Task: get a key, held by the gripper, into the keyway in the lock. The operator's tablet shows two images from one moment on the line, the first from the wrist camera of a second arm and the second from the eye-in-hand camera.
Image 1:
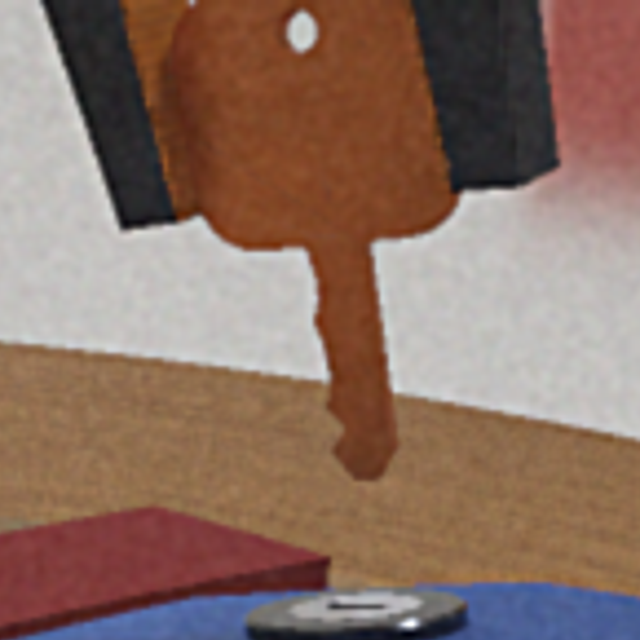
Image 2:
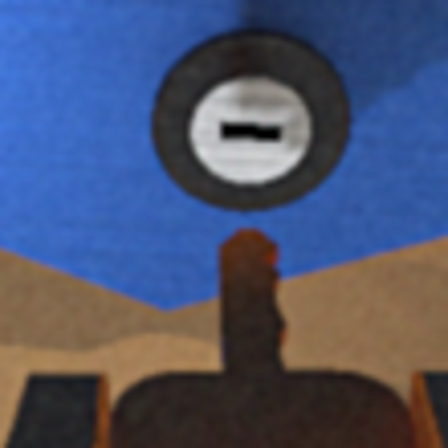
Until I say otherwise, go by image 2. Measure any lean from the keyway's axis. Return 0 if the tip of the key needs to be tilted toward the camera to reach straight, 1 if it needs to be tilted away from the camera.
0
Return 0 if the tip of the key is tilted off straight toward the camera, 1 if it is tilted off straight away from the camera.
1
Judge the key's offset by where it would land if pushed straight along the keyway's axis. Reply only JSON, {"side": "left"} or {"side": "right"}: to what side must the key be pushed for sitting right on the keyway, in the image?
{"side": "right"}
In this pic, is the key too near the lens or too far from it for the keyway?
Too far
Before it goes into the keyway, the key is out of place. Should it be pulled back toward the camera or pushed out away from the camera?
Pulled back
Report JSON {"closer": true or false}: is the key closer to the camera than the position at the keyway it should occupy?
{"closer": false}
